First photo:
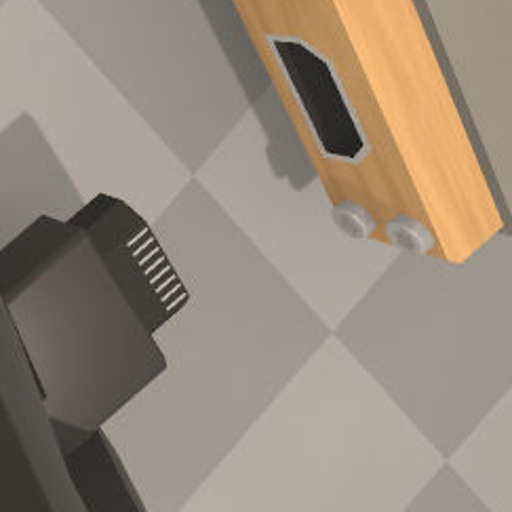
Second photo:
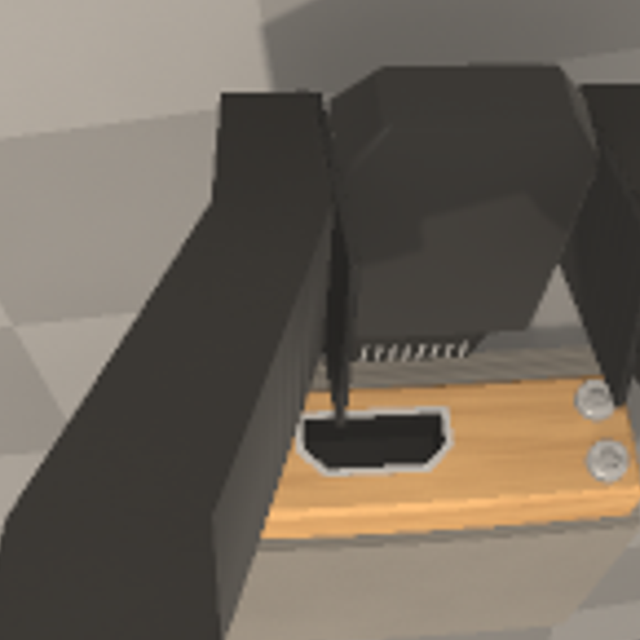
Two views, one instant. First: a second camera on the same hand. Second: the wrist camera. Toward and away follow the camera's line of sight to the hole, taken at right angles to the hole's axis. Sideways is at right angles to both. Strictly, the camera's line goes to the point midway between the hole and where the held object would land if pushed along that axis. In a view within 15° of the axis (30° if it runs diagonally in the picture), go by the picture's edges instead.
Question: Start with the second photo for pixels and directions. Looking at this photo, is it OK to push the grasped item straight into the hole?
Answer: Yes. It's lined up and straight, so push it straight in.
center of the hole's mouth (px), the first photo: [322, 101]
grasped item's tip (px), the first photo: [150, 251]
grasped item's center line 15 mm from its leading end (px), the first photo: [71, 320]
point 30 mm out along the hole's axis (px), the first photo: [165, 238]
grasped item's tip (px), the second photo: [407, 332]
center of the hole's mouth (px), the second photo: [374, 441]
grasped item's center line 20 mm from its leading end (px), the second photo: [432, 247]
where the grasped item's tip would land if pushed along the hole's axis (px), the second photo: [374, 441]
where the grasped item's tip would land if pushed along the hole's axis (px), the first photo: [322, 101]
